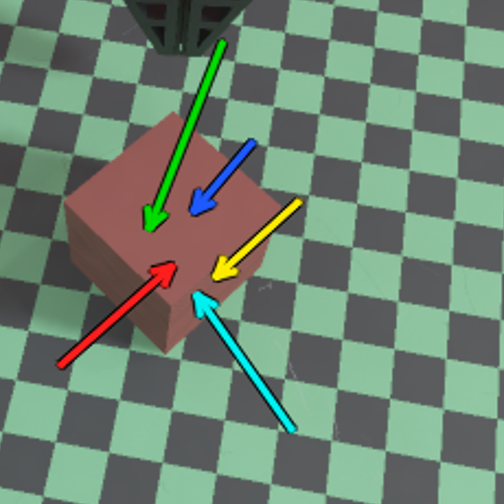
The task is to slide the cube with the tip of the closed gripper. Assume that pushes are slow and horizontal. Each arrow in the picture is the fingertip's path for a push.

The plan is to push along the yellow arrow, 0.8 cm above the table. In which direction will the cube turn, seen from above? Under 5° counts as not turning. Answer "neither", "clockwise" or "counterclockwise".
clockwise
